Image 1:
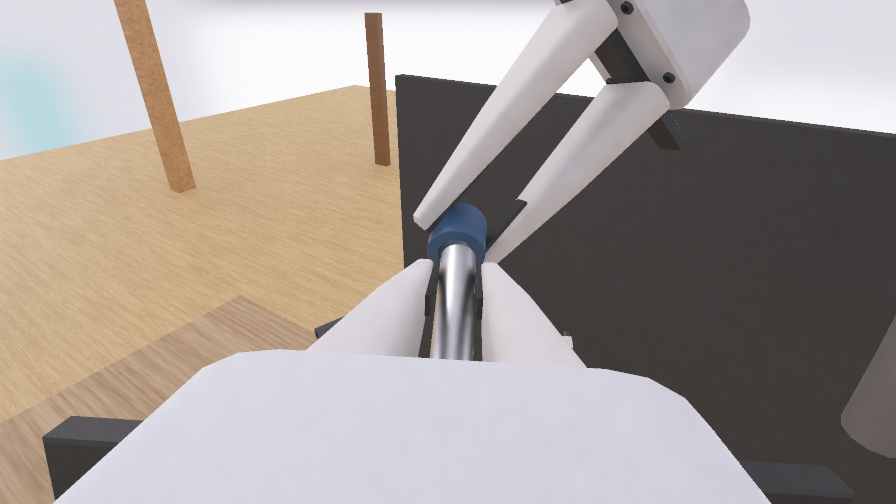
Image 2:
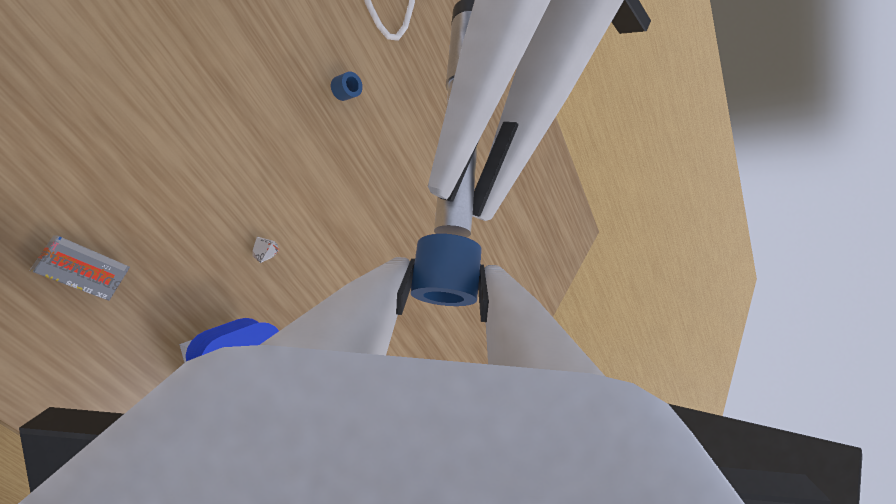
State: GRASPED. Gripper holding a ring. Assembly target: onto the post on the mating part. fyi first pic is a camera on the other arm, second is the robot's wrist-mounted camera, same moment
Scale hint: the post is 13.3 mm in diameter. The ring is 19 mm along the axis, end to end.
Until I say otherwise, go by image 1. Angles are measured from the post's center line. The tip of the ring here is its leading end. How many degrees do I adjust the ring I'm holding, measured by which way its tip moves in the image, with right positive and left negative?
1.8°

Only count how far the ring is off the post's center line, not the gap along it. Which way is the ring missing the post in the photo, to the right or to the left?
It's missing it to the left.

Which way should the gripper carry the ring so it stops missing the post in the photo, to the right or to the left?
It should carry it to the right.

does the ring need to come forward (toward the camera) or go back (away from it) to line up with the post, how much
forward, 1.9 mm

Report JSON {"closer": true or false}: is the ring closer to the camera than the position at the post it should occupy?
{"closer": false}
